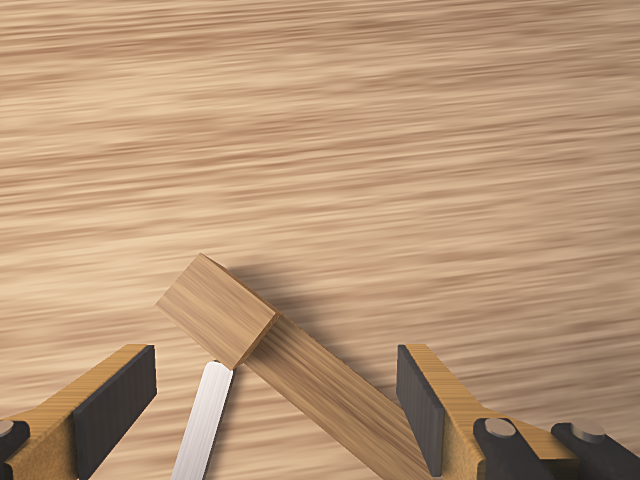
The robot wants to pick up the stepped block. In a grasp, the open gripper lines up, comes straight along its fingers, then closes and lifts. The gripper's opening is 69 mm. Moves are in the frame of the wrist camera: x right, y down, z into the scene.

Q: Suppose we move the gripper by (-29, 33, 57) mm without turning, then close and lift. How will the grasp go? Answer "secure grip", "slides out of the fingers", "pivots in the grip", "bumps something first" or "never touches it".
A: never touches it
